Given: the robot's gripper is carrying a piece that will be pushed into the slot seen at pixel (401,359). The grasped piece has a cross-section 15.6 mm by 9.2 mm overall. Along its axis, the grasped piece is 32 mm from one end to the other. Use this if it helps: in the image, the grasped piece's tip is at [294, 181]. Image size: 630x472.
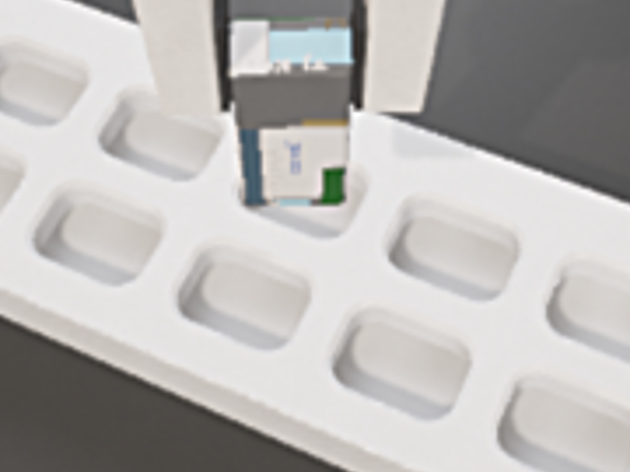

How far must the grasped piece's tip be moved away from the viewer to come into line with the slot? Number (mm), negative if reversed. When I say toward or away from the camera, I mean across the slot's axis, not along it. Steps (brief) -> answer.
Tip at [294, 181], slot at [401, 359]
Gap along the axis ≈ 39.1 mm
Pushed straight in, it lands at [304, 293]
Its miss has a component of 65.9 px away from the viewer
Scale that way ≈ 5.12 px/mm
Offset = 65.9 / 5.12 = 12.9 mm
So: -12.9

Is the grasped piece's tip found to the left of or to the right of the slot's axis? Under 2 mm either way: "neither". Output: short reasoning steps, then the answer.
Tip at [294, 181], slot at [401, 359]
Gap along the axis ≈ 39.1 mm
Pushed straight in, it lands at [304, 293]
Its miss has a component of 96.6 px to the left
Scale that way ≈ 5.6 px/mm
Offset = 96.6 / 5.6 = 17.2 mm
So: Left

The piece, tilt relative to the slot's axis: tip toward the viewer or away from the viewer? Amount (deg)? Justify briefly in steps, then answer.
If it were straight, the piece would be seen about 32° from end-on
It's seen about 32° from end-on
Its rear end leans 32 - 32 = 0°
So: 0°

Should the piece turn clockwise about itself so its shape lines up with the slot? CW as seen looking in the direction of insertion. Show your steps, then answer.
Across its tip, its midline runs from [245, 182] to [343, 180]
Matched to the slot, that would run from [250, 163] to [338, 199]
So it's rolled about 27° anticlockwise
So: Yes
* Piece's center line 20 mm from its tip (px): [292, 103]
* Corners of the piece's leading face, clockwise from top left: [245, 159], [342, 157], [344, 204], [244, 206]
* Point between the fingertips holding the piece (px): [291, 80]
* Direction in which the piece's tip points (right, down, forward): [0.00, 0.48, 0.88]
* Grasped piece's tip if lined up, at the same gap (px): [411, 256]
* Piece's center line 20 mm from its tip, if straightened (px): [287, 103]
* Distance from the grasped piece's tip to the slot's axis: 21.5 mm
